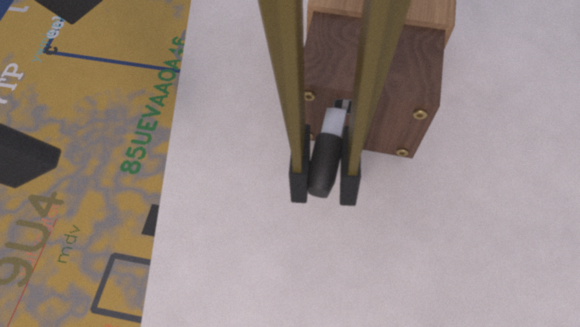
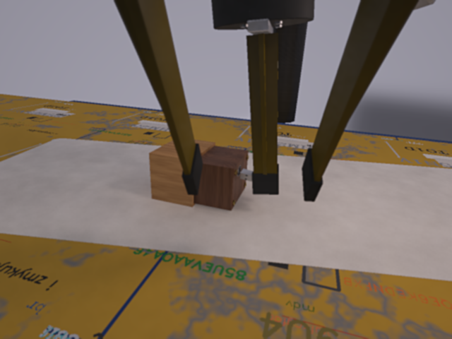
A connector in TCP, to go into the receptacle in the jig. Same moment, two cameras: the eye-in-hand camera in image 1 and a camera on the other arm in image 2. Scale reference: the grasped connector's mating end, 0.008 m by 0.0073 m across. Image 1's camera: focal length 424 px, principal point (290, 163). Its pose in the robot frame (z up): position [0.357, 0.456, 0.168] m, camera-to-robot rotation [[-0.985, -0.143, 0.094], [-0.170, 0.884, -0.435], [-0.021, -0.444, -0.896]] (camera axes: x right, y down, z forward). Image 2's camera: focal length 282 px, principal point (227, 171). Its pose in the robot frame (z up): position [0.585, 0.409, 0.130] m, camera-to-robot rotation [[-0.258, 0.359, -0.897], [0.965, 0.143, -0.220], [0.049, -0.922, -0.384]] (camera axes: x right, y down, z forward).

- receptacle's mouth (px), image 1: (345, 106)
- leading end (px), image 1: (336, 112)
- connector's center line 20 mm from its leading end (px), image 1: (325, 160)
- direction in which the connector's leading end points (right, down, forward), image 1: [0.24, -0.91, 0.34]
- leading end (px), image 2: (241, 173)
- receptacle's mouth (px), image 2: (239, 171)
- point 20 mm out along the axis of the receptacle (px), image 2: (261, 174)
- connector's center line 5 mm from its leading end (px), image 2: (246, 175)
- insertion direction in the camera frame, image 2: [-0.95, -0.16, 0.26]
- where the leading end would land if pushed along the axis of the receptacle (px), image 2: (238, 173)
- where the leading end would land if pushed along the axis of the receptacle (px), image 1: (337, 106)
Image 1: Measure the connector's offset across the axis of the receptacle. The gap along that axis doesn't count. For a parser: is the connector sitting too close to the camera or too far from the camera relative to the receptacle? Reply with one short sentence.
It is too far from the camera.
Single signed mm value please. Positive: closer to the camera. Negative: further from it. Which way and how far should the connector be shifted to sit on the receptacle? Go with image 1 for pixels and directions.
1
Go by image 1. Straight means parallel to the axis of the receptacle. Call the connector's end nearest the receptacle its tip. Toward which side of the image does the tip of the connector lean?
Right
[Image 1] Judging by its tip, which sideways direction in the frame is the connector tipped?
Right
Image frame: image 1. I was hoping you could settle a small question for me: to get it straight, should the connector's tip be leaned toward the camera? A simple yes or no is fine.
No
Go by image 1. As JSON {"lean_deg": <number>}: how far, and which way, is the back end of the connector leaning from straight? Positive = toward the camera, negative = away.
{"lean_deg": -6}
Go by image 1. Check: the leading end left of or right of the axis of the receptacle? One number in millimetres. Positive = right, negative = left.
-3
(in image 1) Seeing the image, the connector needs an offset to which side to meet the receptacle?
The right
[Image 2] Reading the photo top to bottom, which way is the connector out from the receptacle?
Toward the bottom
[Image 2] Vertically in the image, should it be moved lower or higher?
Higher
